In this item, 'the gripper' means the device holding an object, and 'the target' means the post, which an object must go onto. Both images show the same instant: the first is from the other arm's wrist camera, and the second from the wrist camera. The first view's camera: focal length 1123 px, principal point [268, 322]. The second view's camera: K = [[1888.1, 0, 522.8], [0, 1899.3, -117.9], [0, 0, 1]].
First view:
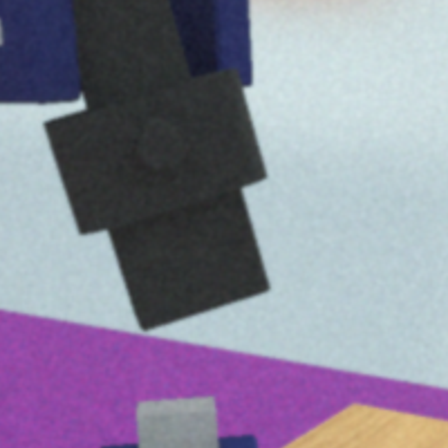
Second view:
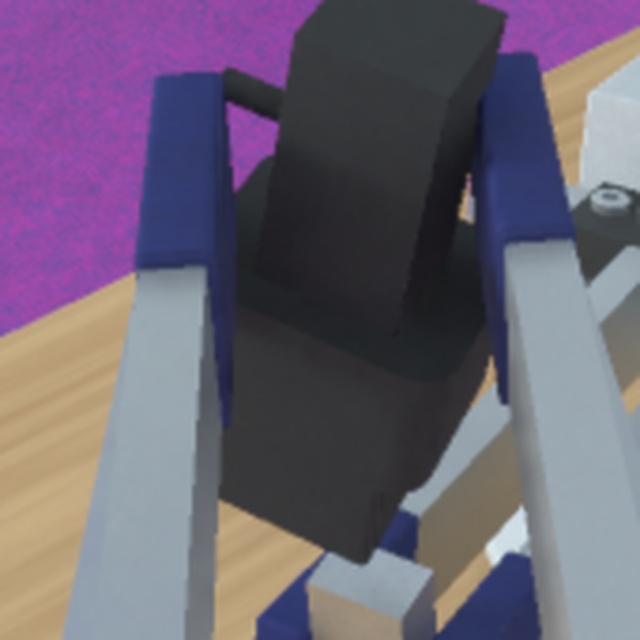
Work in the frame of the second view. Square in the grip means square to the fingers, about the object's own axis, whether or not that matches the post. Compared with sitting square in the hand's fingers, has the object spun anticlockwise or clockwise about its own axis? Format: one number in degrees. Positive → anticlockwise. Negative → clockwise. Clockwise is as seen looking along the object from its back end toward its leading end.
-28
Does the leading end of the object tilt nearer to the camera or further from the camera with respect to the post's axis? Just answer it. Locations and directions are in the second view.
Further
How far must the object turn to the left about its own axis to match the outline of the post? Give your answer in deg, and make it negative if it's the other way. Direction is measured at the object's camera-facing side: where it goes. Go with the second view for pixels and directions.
6
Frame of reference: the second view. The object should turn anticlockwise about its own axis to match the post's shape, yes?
No
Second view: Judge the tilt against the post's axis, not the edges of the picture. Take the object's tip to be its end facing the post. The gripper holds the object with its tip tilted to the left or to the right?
The tip is tilted to the left.
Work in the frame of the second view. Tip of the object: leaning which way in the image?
Left
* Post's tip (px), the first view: [176, 406]
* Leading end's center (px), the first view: [200, 301]
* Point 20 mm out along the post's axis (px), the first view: [166, 262]
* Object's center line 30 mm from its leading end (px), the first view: [134, 85]
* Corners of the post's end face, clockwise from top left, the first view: [137, 402], [213, 396], [215, 410], [136, 416]
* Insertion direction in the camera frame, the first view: [0.05, 0.97, 0.23]
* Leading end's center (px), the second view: [310, 475]
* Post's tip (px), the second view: [370, 576]
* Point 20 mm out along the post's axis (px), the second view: [358, 424]
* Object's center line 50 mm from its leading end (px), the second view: [394, 69]
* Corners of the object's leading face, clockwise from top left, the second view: [261, 386], [426, 462], [364, 571], [190, 488]
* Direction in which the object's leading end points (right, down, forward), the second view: [-0.20, 0.82, 0.54]
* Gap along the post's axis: 13.8 mm
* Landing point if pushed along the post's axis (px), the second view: [320, 578]
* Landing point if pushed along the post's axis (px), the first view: [206, 399]
